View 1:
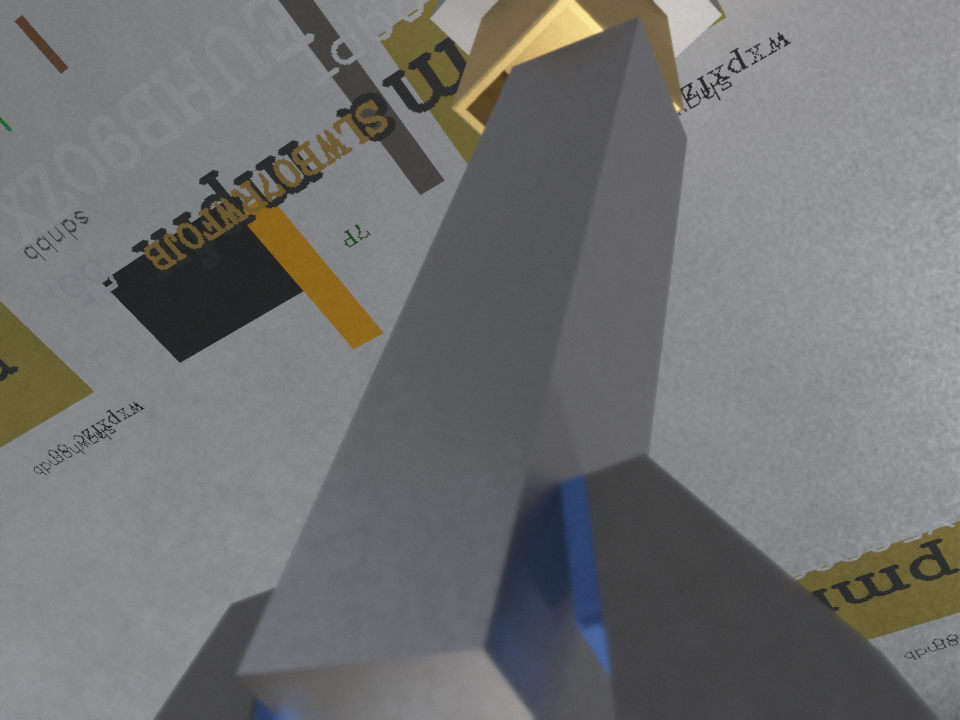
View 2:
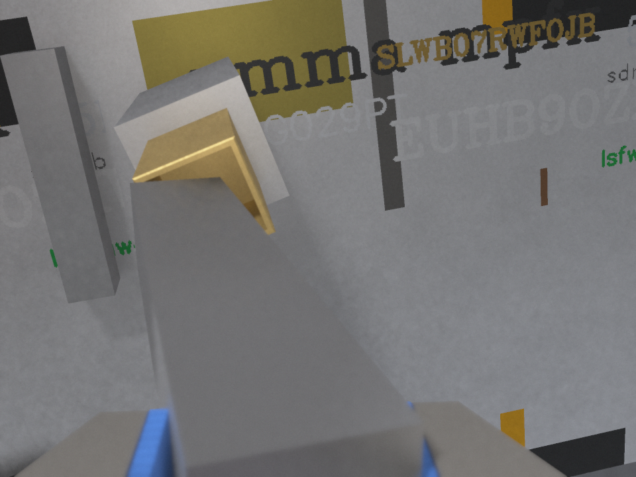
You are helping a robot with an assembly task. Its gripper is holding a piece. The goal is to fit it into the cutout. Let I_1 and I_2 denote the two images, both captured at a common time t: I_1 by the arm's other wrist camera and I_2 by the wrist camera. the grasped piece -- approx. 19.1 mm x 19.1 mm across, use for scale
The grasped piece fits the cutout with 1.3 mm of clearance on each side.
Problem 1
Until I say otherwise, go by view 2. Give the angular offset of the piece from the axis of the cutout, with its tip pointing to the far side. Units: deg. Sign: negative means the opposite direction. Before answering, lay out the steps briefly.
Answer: Tip at [178, 222]
50 mm back along its center line: [214, 310]
If it were straight, that would be at [167, 323]
The difference has a component of 12.4 px to the near side
At about 6.1 px/mm, that's 12.4 / 6.1 = 2.0 mm
Its tail end leans asin(2.0 / 50) = 2° that way, so its tip points to the far side
=> 2
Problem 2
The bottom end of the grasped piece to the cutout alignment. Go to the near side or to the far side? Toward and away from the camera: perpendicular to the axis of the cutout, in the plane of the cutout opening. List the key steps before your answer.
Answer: View 2: tip at [178, 222], cutout at [206, 206]
View 1: tip at [600, 102], cutout at [565, 109]
Let g be the gap along the axis, d the offset away from view 2's camera, and s the offset to the right in view 2
s ≈ -6.0 mm
In view 2 it looks 3.4 mm out along the axis: 0.28 g + 0.96 d + 0.07 s = 3.4
In view 1 it looks -1.2 mm out along the axis: 0.36 g - 0.86 d + 0.35 s = -1.2
Solving: g = 7.1 mm, d = 1.9 mm
=> Near side
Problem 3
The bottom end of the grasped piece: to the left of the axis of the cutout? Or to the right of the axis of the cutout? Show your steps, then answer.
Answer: Tip at [178, 222], cutout at [206, 206]
Gap along the axis ≈ 7.2 mm
Pushed straight in, it lands at [179, 213]
Its miss has a component of 26.3 px left
Scale that way ≈ 4.42 px/mm
Offset = 26.3 / 4.42 = 6.0 mm
=> Left
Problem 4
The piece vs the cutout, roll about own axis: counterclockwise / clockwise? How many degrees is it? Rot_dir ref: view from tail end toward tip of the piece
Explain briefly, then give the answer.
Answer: Across its tip, its midline runs from [133, 226] to [221, 219]
Matched to the cutout, that would run from [138, 241] to [218, 204]
So it's rolled about 21° clockwise
=> Clockwise, 21°
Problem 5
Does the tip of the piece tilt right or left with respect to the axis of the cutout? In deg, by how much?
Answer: Left, 8°
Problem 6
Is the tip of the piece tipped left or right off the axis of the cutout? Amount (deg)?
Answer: Left, 8°
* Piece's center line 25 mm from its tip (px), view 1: [575, 191]
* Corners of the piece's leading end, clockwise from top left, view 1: [512, 66], [639, 16], [687, 138], [565, 179]
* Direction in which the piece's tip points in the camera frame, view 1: [0.22, -0.64, 0.74]
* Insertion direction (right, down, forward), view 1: [0.11, -0.58, 0.81]
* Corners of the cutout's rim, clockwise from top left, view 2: [141, 182], [230, 145], [267, 229], [182, 264]
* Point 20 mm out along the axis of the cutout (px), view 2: [206, 234]
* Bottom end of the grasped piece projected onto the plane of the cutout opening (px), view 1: [600, 85]
